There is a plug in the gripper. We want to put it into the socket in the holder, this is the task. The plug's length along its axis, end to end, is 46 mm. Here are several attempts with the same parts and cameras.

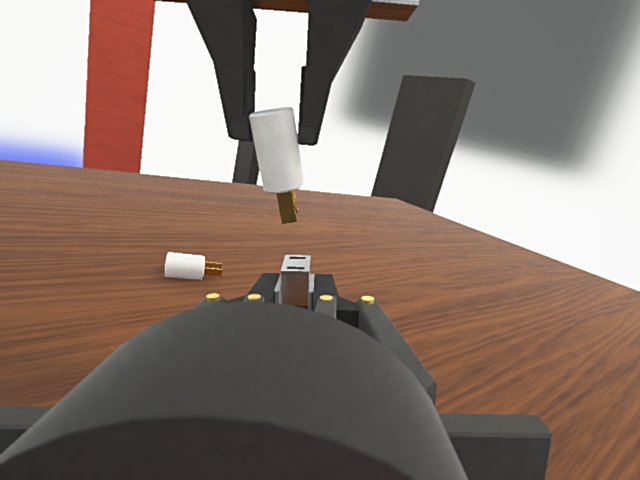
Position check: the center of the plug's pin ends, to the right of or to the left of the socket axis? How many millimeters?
Left, 2.6 mm
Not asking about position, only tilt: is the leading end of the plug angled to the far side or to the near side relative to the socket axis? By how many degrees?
Far side, 5°
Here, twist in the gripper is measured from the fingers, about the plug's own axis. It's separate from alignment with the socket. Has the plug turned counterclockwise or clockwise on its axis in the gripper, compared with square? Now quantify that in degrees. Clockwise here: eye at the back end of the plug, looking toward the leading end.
Counterclockwise, 1°
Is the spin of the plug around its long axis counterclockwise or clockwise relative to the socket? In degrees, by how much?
Counterclockwise, 1°
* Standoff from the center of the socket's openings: 19.5 mm

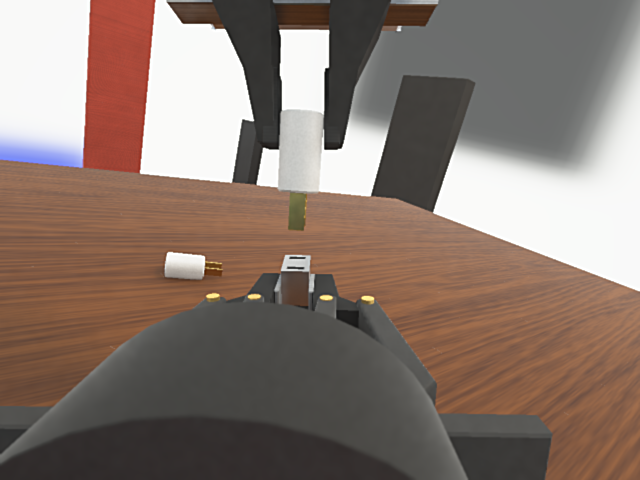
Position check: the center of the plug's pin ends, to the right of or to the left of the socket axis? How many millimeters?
Right, 0.3 mm
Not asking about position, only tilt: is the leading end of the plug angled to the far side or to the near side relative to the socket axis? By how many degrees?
Near side, 8°
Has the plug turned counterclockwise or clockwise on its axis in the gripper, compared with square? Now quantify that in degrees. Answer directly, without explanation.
0°
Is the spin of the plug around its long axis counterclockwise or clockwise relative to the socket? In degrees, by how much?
0°
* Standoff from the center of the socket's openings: 17.8 mm

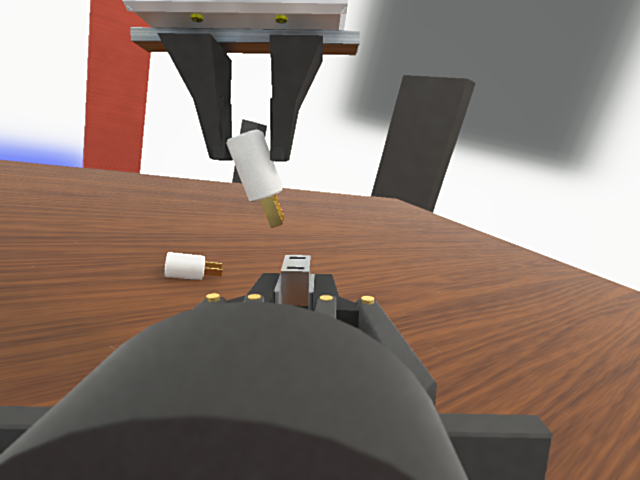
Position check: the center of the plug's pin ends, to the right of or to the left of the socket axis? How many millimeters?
Left, 8.4 mm
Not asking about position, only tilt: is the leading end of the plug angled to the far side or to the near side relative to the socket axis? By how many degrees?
Near side, 6°
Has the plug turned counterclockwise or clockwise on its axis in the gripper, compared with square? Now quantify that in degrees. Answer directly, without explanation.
Counterclockwise, 2°
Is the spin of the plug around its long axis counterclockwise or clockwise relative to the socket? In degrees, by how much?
Counterclockwise, 2°
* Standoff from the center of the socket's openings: 10.9 mm

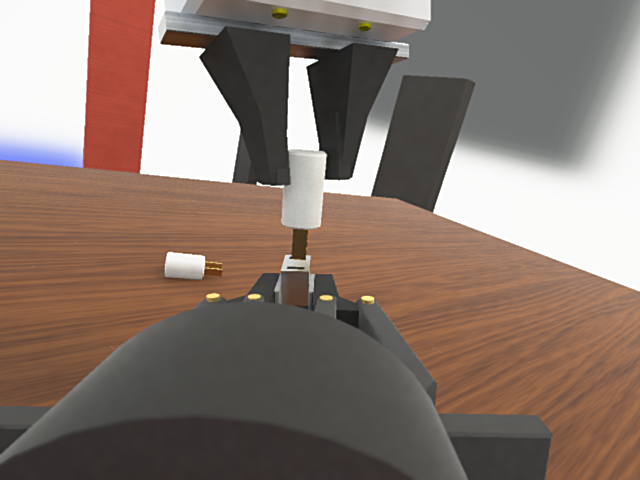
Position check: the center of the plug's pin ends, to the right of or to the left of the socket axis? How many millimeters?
Right, 1.4 mm
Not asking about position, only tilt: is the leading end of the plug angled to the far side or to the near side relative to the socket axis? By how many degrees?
0°
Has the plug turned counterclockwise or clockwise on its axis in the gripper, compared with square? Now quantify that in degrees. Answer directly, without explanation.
Clockwise, 31°
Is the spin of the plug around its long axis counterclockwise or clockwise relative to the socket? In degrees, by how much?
0°
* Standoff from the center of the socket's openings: 3.1 mm

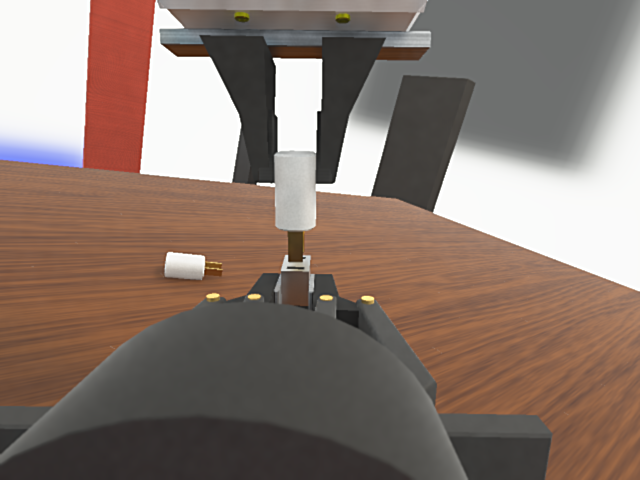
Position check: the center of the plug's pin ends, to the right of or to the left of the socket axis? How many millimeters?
0.0 mm
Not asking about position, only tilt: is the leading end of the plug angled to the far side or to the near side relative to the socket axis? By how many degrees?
0°
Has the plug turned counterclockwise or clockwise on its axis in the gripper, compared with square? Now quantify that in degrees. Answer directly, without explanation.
0°
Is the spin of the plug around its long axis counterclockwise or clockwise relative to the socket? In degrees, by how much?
0°
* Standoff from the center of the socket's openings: 2.7 mm

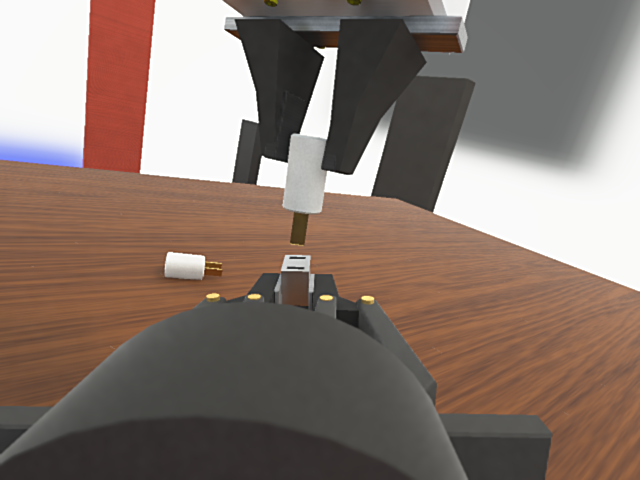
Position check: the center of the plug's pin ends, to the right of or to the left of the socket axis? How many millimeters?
Right, 0.6 mm
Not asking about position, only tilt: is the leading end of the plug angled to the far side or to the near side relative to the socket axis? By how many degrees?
Near side, 1°
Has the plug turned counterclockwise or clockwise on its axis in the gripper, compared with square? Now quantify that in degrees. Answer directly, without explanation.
Counterclockwise, 30°
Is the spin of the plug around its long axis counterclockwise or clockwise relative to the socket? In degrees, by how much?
Counterclockwise, 1°
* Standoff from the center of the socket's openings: 9.4 mm

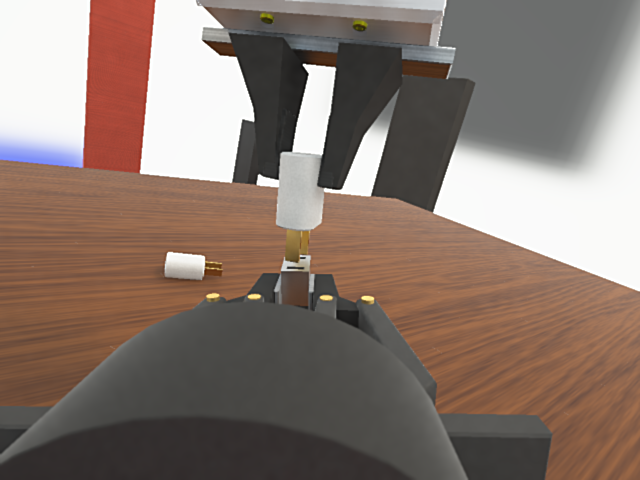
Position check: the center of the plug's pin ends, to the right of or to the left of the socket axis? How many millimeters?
0.0 mm
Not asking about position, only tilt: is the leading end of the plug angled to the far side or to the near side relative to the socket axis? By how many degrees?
Near side, 2°
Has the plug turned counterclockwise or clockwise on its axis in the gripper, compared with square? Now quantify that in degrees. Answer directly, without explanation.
0°
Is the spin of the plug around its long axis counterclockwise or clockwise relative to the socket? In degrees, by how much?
Clockwise, 14°
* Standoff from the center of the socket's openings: 2.3 mm

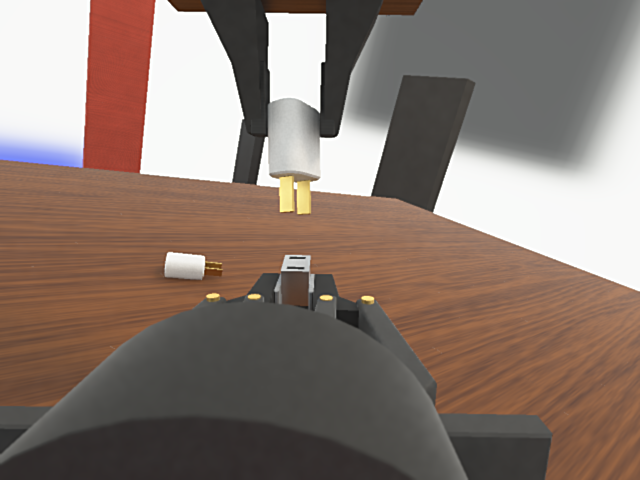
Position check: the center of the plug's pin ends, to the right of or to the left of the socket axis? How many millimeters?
Left, 0.2 mm
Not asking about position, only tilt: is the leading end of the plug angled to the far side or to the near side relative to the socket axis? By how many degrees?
Near side, 19°
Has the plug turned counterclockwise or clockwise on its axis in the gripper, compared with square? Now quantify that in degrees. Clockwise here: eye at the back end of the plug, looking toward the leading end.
Clockwise, 31°
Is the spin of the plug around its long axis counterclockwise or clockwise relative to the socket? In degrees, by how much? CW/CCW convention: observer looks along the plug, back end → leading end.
Clockwise, 31°
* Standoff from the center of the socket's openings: 22.6 mm
